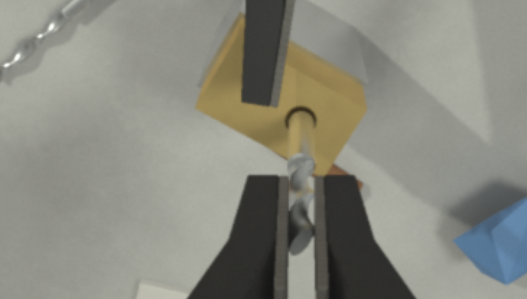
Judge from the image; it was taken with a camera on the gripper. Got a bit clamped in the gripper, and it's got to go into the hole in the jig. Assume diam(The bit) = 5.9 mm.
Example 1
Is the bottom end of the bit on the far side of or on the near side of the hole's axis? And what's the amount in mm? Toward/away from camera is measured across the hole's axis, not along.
0 mm
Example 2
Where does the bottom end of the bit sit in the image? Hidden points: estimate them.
[301, 122]
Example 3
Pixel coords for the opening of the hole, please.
[300, 120]
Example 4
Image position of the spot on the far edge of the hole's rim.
[300, 133]
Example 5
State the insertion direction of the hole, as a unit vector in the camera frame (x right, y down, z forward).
[0.00, -0.29, 0.96]
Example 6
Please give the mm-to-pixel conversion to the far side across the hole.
4.0
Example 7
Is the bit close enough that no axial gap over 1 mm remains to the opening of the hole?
yes
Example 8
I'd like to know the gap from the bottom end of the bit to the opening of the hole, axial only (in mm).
0
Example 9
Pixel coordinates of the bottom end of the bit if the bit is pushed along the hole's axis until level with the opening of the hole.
[301, 122]
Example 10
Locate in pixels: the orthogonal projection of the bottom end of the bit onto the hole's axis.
[300, 121]
